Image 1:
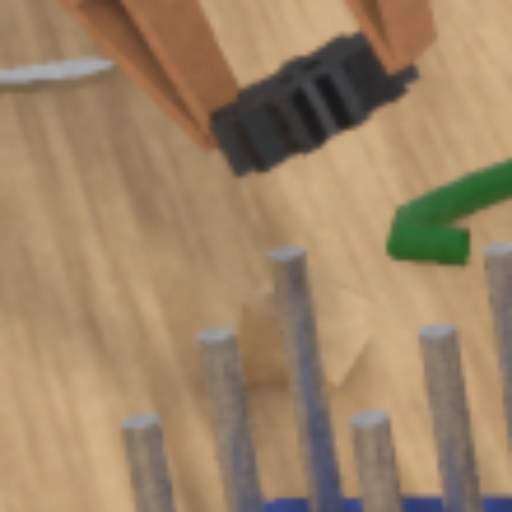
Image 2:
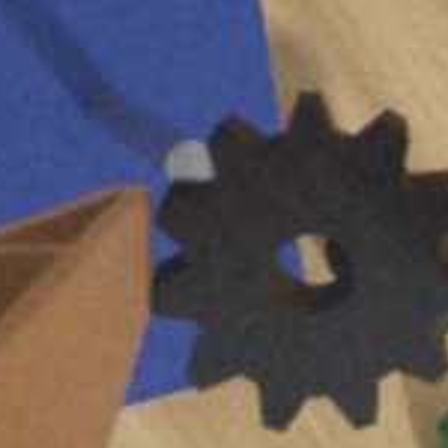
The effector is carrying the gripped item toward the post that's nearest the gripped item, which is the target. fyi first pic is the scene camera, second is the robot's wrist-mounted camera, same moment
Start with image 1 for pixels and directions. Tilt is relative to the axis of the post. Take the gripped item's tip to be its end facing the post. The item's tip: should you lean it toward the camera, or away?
away
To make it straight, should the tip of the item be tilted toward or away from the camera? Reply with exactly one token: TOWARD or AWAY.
AWAY
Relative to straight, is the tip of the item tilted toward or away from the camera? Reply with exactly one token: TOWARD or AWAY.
TOWARD
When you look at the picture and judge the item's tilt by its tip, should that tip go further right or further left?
The tip should go further left.
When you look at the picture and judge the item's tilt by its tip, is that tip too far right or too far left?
The tip is too far right.
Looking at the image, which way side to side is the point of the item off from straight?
Right
